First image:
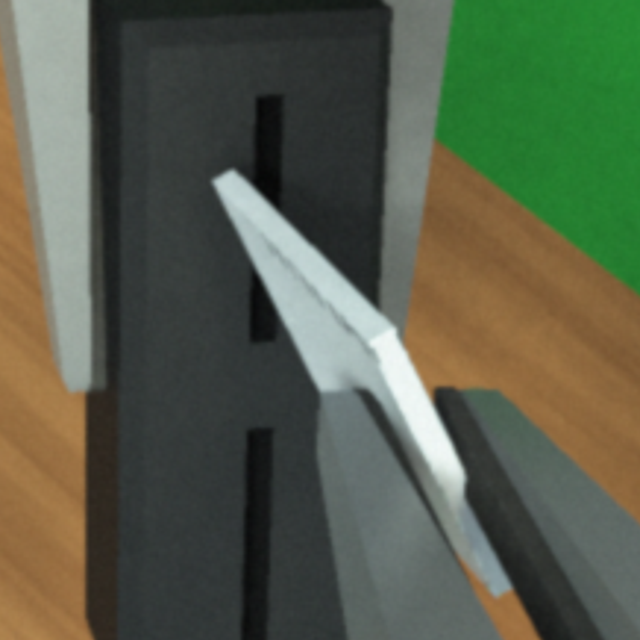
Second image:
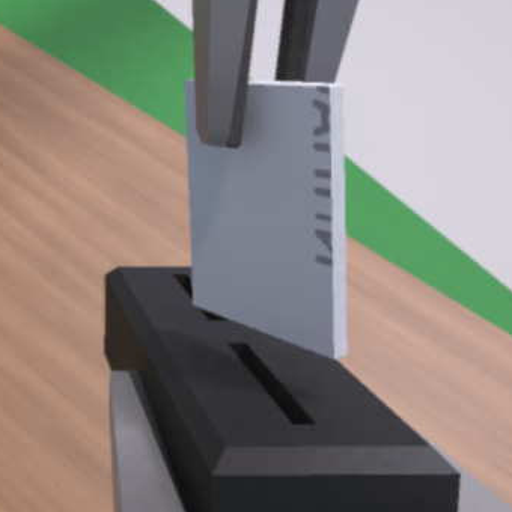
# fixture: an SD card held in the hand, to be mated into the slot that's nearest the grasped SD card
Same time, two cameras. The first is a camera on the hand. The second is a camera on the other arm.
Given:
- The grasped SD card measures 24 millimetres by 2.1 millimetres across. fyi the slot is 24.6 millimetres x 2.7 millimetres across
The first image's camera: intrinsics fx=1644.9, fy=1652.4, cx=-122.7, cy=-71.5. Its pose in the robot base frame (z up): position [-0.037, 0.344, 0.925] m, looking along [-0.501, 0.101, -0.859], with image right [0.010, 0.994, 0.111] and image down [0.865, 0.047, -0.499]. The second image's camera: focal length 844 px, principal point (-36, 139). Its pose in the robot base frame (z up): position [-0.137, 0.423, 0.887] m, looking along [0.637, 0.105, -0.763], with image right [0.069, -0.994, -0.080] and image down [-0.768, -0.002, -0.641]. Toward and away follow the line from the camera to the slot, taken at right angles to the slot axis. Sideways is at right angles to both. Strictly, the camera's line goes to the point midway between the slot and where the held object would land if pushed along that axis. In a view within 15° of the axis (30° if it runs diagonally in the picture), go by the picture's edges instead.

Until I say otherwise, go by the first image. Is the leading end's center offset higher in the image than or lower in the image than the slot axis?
lower
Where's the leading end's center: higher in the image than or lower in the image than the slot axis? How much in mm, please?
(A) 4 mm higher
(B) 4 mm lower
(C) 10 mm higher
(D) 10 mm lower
B
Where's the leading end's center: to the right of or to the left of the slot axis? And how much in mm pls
left, 1 mm
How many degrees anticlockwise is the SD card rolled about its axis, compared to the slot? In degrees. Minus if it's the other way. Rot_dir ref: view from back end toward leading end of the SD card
27
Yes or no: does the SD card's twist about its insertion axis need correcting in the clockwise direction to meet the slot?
Yes
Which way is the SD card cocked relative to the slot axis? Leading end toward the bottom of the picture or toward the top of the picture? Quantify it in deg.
0 degrees
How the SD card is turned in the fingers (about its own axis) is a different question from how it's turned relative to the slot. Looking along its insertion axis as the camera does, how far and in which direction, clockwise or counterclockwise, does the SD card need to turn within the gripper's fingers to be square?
It needs to turn 27° clockwise in the fingers.
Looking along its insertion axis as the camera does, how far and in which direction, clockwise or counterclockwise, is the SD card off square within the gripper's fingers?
It's 27° counterclockwise off square in the fingers.
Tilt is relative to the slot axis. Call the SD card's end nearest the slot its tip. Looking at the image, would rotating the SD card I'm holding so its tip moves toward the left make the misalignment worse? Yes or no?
Yes
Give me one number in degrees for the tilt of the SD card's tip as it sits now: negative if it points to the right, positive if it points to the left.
+4°
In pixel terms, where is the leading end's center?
(276, 281)
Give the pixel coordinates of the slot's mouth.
(266, 221)
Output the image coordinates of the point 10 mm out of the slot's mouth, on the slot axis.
(302, 265)
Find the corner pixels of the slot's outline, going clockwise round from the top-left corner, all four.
(255, 95), (284, 94), (276, 341), (248, 343)
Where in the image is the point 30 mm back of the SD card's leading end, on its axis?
(434, 453)
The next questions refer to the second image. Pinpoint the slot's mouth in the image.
(266, 378)
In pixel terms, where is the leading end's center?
(262, 329)
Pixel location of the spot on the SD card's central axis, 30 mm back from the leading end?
(256, 97)
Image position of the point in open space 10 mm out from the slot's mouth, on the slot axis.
(269, 301)
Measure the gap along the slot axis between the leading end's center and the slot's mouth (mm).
5 mm
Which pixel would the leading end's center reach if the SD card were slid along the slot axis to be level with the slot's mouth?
(261, 367)
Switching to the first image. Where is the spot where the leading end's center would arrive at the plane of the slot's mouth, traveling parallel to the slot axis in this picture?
(258, 258)
